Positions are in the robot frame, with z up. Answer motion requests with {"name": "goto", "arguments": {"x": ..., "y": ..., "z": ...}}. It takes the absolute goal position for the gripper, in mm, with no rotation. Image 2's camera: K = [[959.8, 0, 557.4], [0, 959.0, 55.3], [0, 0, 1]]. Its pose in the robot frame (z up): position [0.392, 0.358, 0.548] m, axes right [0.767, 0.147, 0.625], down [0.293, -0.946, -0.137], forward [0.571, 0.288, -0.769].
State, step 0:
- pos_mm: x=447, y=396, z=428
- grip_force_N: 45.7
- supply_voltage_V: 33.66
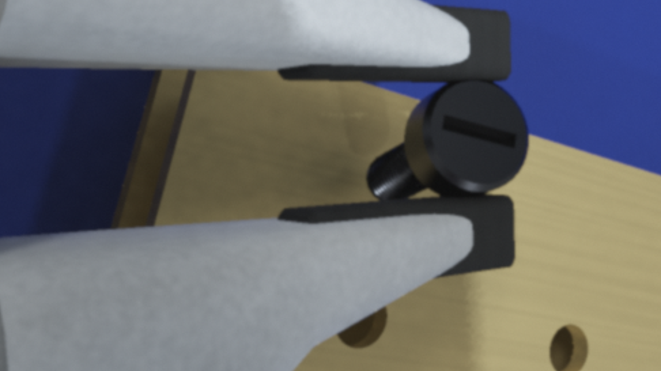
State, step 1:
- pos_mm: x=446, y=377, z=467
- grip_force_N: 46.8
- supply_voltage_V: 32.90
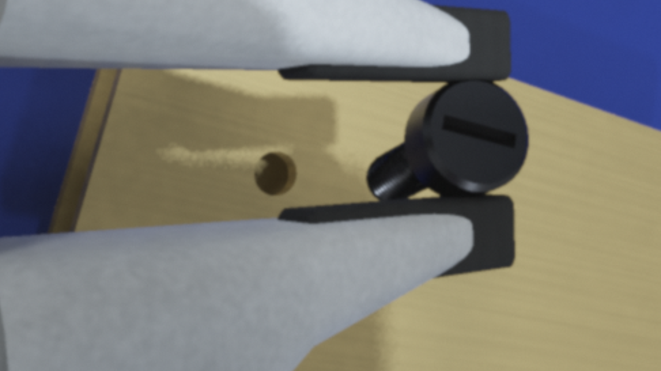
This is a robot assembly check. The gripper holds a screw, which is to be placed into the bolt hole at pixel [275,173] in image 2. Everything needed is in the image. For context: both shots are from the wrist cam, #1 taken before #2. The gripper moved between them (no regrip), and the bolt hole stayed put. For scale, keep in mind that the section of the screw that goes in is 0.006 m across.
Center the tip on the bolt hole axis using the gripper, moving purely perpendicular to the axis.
{"name": "goto", "arguments": {"x": 449, "y": 380, "z": 467}}
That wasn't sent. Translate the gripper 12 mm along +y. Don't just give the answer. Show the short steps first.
Now at x=446, y=377, z=467
Move by x=0, y=12, z=0
x: 446 + 0 = 446
y: 377 + 12 = 389
z: 467 + 0 = 467
Answer: {"name": "goto", "arguments": {"x": 446, "y": 389, "z": 467}}
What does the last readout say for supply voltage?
32.90 V
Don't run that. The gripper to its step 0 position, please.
{"name": "goto", "arguments": {"x": 447, "y": 396, "z": 428}}
